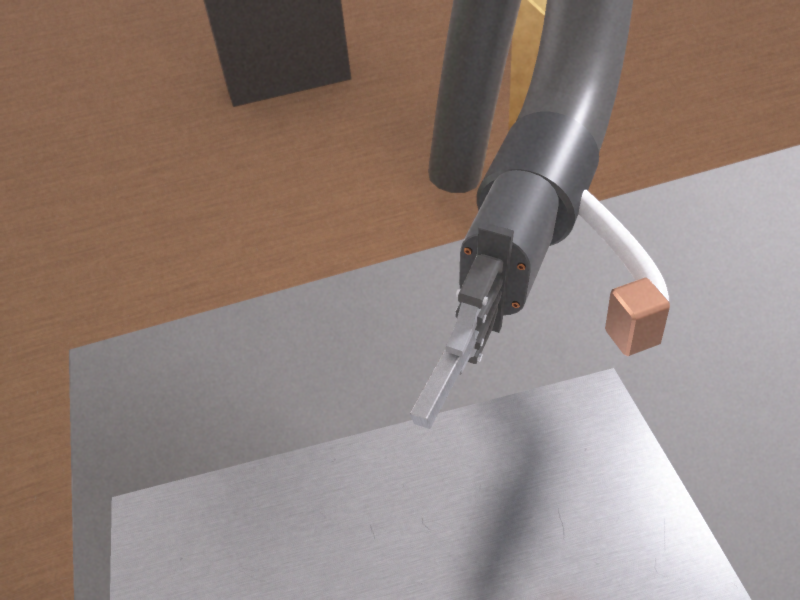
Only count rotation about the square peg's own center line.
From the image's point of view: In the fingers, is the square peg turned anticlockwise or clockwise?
anticlockwise
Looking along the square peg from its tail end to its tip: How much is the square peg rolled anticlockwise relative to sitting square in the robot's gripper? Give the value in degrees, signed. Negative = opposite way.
-11
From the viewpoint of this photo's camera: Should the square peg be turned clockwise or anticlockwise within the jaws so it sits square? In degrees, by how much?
clockwise, 11 degrees
